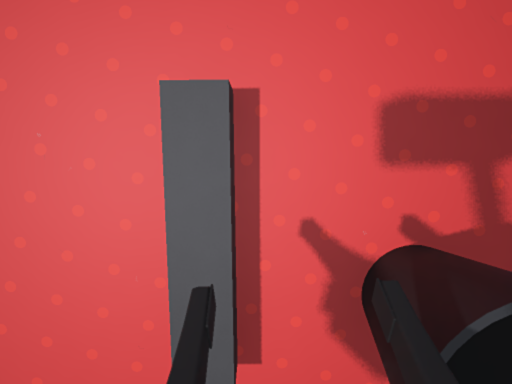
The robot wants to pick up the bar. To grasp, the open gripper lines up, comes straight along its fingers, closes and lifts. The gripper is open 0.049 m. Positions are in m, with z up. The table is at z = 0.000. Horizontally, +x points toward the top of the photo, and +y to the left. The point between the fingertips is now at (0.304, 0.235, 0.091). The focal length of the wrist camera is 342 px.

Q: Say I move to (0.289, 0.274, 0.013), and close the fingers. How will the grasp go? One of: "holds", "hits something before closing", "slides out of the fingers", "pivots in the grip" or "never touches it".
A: holds

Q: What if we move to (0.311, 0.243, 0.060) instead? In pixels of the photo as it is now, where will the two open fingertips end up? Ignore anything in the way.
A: (204, 244) and (328, 239)

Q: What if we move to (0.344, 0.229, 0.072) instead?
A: (236, 163) and (377, 158)
